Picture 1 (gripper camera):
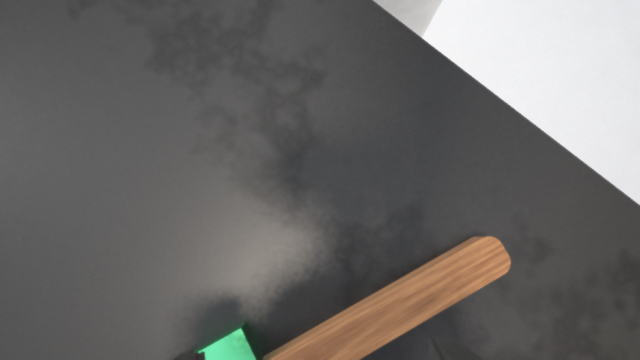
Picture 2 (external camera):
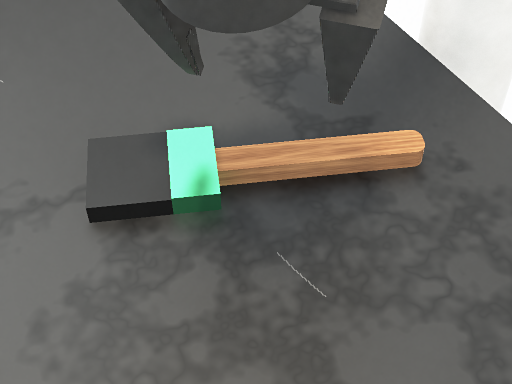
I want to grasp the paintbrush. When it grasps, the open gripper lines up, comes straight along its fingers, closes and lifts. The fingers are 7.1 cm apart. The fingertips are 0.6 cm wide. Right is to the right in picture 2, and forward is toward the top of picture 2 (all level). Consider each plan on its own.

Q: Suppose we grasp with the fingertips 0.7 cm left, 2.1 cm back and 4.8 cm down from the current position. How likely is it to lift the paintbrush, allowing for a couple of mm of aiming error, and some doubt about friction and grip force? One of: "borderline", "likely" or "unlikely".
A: unlikely

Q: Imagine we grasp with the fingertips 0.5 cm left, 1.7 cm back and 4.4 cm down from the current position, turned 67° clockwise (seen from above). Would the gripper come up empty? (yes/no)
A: no

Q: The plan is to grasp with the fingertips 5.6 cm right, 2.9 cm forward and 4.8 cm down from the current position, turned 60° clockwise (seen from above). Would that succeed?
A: No

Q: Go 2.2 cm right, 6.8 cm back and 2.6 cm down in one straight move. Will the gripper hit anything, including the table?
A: No.

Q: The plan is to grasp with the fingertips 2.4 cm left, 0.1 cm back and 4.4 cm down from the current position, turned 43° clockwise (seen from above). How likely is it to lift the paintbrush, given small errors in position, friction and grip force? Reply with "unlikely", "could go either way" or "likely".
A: could go either way

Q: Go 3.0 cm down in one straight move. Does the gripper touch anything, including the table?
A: No

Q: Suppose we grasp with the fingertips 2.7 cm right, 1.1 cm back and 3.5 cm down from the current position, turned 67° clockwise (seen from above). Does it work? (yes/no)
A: no

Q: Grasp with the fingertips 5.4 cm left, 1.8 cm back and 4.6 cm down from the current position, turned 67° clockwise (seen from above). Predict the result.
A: It's held firmly, and lifts cleanly.

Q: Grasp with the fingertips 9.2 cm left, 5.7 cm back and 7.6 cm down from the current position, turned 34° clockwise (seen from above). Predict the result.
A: A finger hits the table on the way in.

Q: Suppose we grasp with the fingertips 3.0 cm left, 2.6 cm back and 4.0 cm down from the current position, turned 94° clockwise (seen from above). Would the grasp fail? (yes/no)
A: yes
